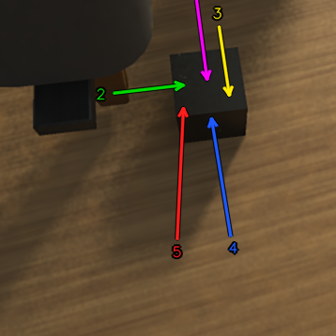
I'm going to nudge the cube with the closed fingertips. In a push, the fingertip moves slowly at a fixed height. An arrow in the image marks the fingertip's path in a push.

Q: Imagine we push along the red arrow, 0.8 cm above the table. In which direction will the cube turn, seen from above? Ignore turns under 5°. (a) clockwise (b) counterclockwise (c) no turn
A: a
